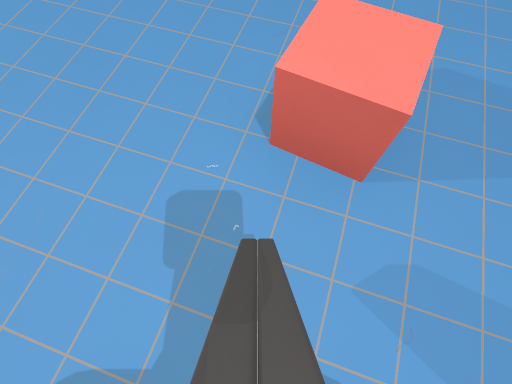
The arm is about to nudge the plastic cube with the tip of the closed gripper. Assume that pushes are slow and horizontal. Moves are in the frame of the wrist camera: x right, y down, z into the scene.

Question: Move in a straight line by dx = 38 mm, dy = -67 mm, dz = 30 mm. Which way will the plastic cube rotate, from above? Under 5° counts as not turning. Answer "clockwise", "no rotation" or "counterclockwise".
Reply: no rotation
